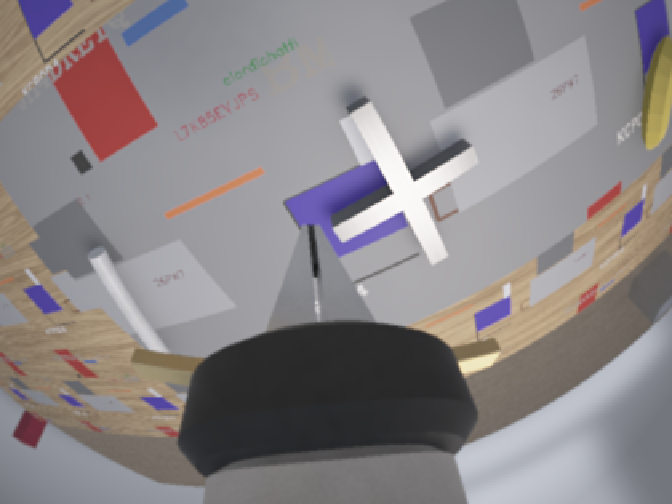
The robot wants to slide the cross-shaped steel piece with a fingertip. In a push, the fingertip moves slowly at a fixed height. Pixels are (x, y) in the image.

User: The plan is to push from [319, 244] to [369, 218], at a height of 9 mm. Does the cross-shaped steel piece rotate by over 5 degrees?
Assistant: No
